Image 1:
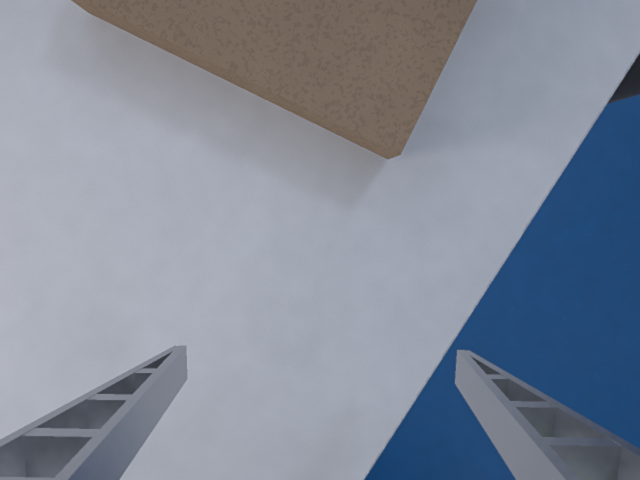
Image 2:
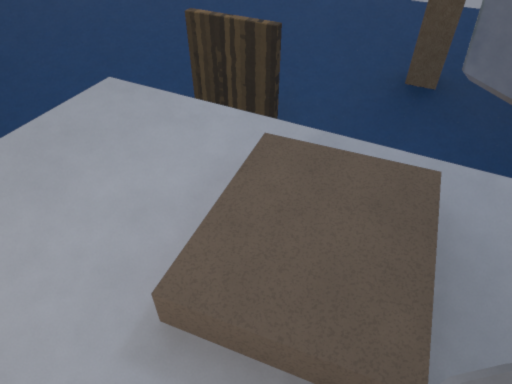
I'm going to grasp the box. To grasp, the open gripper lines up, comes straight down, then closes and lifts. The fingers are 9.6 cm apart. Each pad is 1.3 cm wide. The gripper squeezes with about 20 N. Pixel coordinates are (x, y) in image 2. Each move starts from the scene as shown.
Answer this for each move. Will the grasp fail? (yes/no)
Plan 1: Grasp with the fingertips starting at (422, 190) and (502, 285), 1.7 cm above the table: yes
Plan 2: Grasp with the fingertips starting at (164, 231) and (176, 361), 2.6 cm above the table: yes
